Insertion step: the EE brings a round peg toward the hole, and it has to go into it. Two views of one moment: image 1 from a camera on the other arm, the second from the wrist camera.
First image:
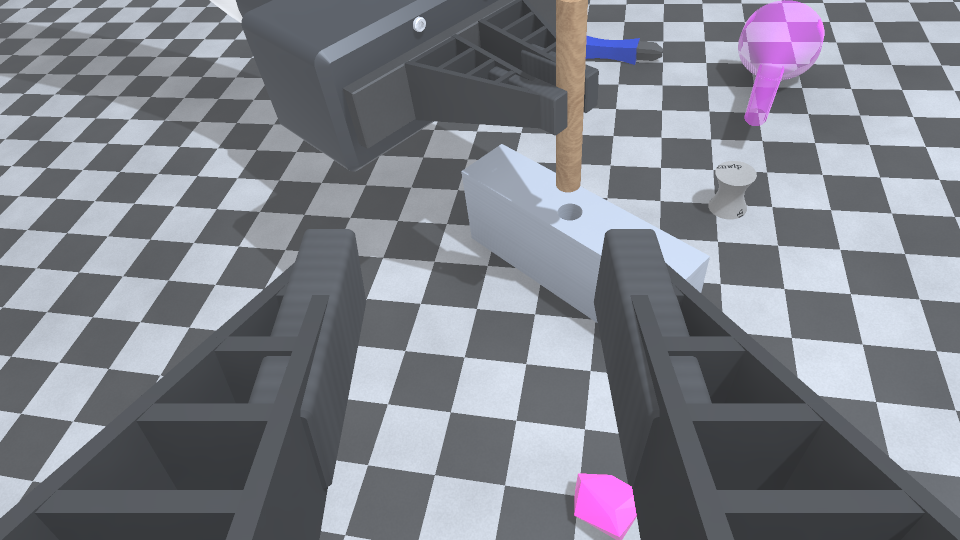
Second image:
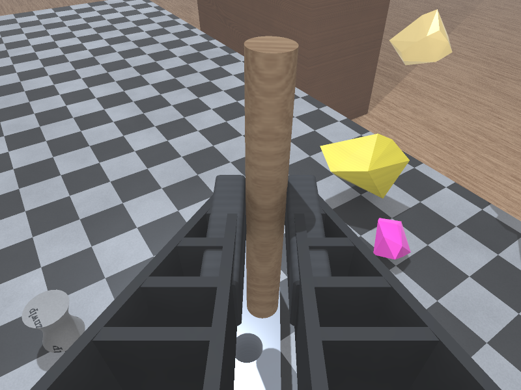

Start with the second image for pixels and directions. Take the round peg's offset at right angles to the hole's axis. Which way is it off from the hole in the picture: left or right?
Right

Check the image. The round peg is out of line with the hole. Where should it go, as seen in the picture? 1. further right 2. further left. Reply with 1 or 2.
2

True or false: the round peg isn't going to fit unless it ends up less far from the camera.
True

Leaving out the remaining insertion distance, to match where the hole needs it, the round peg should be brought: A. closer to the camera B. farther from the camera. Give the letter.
A

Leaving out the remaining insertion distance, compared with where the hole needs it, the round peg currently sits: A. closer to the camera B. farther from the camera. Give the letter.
B

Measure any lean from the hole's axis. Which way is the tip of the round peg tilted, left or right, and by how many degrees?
Left, 2 degrees

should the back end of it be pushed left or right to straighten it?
left

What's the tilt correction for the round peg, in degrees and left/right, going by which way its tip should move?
2° right

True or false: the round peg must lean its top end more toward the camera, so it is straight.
True

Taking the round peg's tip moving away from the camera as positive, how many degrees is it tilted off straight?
-2°

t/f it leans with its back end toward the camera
false
